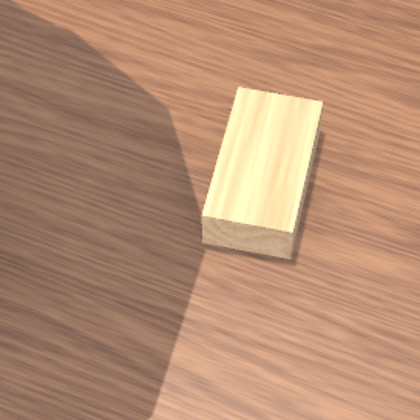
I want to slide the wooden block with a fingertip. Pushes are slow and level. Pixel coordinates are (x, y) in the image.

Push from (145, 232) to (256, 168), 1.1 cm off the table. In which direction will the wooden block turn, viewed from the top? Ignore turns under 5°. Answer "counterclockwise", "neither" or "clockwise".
counterclockwise
